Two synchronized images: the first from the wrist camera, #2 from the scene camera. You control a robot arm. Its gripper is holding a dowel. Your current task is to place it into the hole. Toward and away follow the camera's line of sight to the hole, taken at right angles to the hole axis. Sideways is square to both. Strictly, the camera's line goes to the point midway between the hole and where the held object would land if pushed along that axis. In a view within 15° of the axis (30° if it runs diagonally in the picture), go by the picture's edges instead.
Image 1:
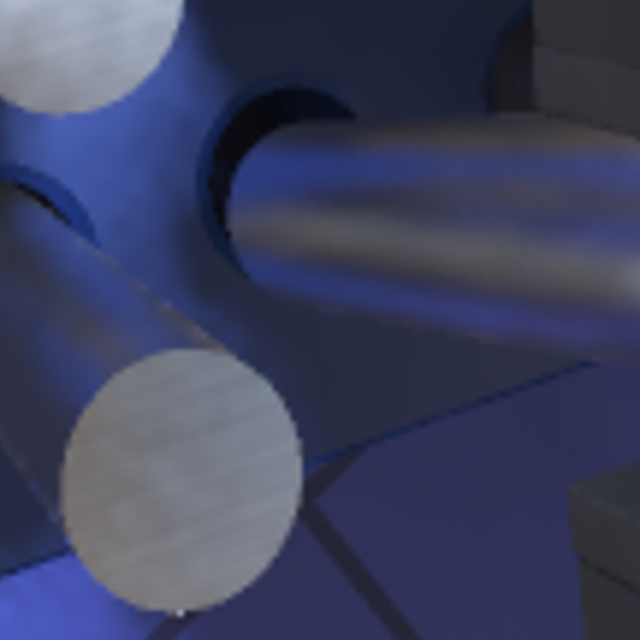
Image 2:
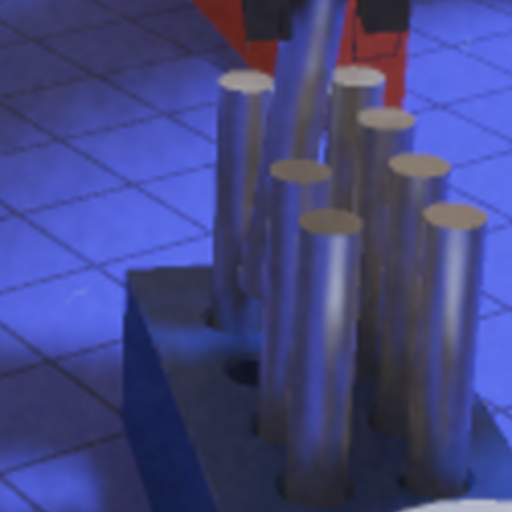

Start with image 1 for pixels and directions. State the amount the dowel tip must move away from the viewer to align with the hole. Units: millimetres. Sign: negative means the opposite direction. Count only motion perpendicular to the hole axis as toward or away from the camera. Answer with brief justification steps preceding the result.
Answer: Image 1: tip at (312, 213), hole at (299, 179)
Image 2: tip at (265, 287), hole at (261, 369)
Let g be the gap along the axis, d the offset away from image 1's camera, and s the offset downward in image 1
s ≈ 1.2 mm
In image 1 it looks 1.1 mm out along the axis: 0.32 g + 0.95 d - 0.01 s = 1.1
In image 2 it looks 11.8 mm out along the axis: 0.88 g - 0.43 d + 0.2 s = 11.8
Solving: g = 11.8 mm, d = -2.8 mm
Answer: 2.8

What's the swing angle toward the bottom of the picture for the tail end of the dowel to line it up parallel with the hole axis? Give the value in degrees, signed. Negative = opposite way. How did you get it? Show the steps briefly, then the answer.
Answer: Tip at (312, 213)
20 mm back along its center line: (493, 225)
If it were straight, that would be at (472, 290)
The difference has a component of 68.0 px toward the top of the picture
At about 27.53 px/mm, that's 68.0 / 27.53 = 2.5 mm
Its tail end leans asin(2.5 / 20) = 7° that way, so its tip points toward the bottom of the picture
Answer: 7

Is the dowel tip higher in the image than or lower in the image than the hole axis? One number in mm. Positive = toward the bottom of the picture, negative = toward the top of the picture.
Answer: 1.2
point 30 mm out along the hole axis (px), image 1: (527, 281)
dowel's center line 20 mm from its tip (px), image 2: (287, 163)
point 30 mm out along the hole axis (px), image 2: (270, 179)
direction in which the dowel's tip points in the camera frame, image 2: [-0.13, 0.90, 0.43]
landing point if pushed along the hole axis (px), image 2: (262, 359)
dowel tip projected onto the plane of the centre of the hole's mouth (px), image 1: (243, 179)

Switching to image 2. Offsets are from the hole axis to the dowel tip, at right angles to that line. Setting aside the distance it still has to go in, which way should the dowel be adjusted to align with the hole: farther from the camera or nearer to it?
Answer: Nearer

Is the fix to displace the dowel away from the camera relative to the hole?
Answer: No
